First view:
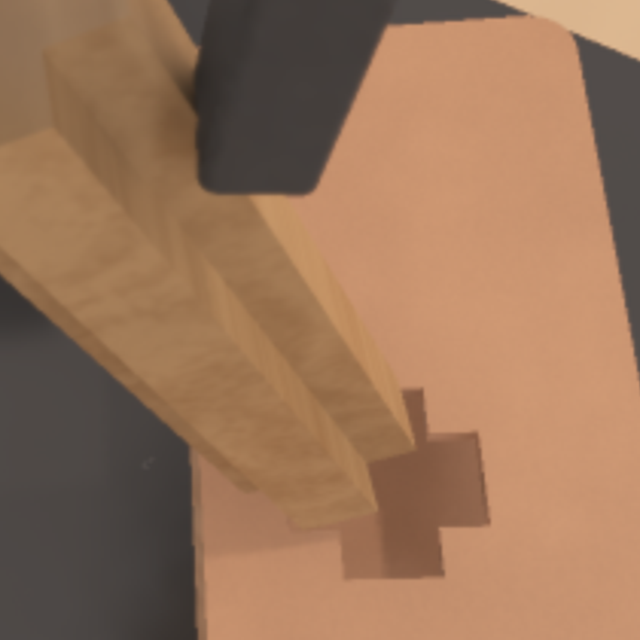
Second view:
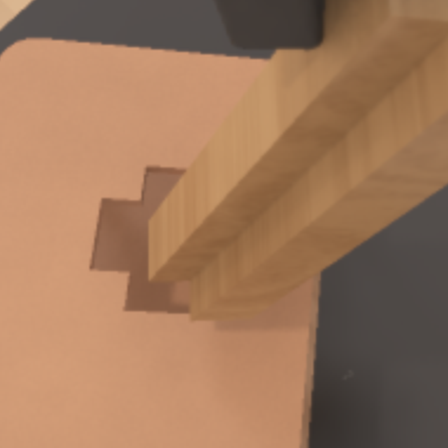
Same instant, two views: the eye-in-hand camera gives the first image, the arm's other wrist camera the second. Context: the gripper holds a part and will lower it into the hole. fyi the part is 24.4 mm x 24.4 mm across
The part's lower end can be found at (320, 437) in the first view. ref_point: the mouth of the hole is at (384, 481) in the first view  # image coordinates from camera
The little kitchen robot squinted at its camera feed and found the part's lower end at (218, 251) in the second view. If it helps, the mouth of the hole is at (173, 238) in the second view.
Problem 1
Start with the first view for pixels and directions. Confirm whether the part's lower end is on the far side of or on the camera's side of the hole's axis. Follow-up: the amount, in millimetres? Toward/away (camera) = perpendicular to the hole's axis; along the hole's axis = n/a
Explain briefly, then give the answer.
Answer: The first view: tip at (320, 437), hole at (384, 481)
The second view: tip at (218, 251), hole at (173, 238)
Let g be the gap along the axis, d the offset away from the first view's camera, and s the offset to the right in the first view
s ≈ -9.6 mm
In the first view it looks 3.4 mm out along the axis: 0.29 g + 0.95 d + 0.08 s = 3.4
In the second view it looks -4.1 mm out along the axis: 0.3 g - 0.8 d + 0.52 s = -4.1
Solving: g = 8.1 mm, d = 1.9 mm
Answer: Far side, 1.9 mm
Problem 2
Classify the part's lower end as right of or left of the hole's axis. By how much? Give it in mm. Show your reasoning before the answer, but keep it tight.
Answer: Tip at (320, 437), hole at (384, 481)
Gap along the axis ≈ 8.2 mm
Pushed straight in, it lands at (318, 454)
Its miss has a component of 69.2 px left
Scale that way ≈ 7.19 px/mm
Offset = 69.2 / 7.19 = 9.6 mm
Answer: Left, 9.6 mm
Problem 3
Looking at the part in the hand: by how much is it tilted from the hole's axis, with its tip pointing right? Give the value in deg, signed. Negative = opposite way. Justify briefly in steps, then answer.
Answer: Tip at (320, 437)
50 mm back along its center line: (207, 301)
If it were straight, that would be at (336, 293)
The difference has a component of 125.0 px left
At about 9.34 px/mm, that's 125.0 / 9.34 = 13.4 mm
Its top leans asin(13.4 / 50) = 16° that way, so its tip points right
Answer: 16
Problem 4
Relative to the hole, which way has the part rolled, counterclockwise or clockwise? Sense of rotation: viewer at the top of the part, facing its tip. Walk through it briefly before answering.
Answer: Across its tip, its midline runs from (237, 459) to (407, 414)
Matched to the hole, that would run from (236, 447) to (409, 426)
So it's rolled about 8° counterclockwise
Answer: Counterclockwise
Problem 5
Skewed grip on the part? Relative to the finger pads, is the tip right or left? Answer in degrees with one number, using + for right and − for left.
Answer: 26
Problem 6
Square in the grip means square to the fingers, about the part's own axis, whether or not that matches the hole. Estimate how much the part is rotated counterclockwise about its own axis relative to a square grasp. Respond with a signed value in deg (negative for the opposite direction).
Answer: 8
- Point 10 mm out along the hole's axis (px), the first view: (389, 460)
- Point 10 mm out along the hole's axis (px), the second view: (169, 221)
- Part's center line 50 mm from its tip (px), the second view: (310, 164)
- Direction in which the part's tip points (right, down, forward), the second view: [-0.45, 0.36, 0.82]
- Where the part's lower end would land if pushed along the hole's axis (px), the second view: (220, 264)
